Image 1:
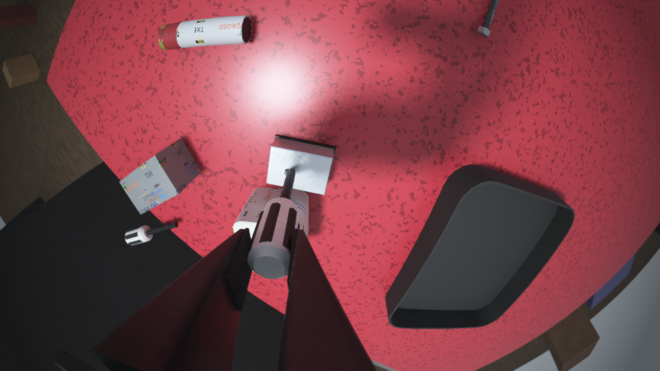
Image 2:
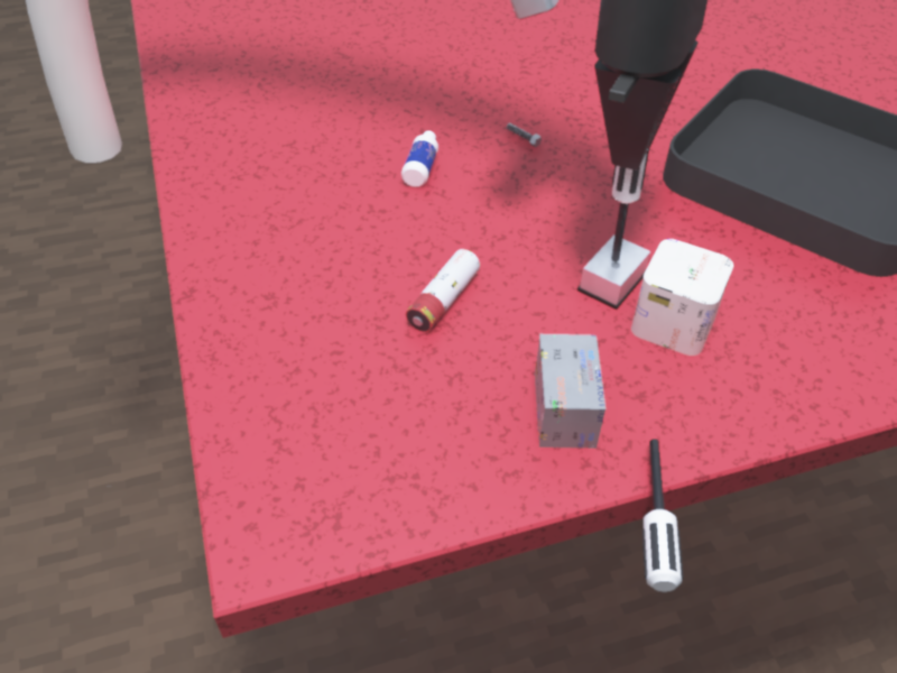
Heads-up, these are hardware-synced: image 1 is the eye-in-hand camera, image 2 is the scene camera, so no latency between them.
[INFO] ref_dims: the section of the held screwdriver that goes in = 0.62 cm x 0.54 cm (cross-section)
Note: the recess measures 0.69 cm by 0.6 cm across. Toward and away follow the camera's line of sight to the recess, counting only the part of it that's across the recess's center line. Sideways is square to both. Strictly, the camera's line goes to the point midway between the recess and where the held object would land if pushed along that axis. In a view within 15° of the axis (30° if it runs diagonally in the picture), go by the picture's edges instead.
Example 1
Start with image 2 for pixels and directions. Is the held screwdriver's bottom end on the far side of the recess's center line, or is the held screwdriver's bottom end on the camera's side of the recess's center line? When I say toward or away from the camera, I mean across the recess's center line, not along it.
Far side
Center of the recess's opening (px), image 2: [615, 265]
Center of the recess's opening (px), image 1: [289, 172]
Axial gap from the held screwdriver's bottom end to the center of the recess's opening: 2.5 mm
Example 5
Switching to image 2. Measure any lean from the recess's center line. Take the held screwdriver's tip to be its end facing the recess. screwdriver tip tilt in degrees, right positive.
2
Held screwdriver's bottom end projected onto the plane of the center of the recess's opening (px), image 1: [292, 170]
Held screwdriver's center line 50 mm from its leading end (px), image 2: [624, 201]
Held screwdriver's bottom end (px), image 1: [291, 171]
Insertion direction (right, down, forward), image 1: [0.03, -0.47, 0.88]
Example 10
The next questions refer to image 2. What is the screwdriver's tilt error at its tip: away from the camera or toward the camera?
The tip is off by 4° toward the camera.
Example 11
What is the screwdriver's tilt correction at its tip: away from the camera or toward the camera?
The tip needs 4° away from the camera.
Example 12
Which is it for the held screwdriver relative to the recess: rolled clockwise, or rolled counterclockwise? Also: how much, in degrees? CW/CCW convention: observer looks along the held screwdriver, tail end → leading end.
Unclear from this view: probably between 2 deg counterclockwise and 32 deg counterclockwise. A closer look or another angle would help.
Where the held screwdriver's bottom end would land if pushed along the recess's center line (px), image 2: [614, 262]
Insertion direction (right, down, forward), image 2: [-0.02, 0.67, 0.74]
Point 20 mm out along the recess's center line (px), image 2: [620, 244]
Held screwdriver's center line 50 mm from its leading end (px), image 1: [282, 207]
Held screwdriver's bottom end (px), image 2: [615, 259]
